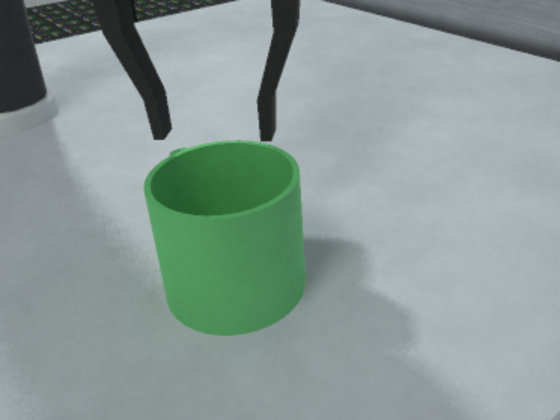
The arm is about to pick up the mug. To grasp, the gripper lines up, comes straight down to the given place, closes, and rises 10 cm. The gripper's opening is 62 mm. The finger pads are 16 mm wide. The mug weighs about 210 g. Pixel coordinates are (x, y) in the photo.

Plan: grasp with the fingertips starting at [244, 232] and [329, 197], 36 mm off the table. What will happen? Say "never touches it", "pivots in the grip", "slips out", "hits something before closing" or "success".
success
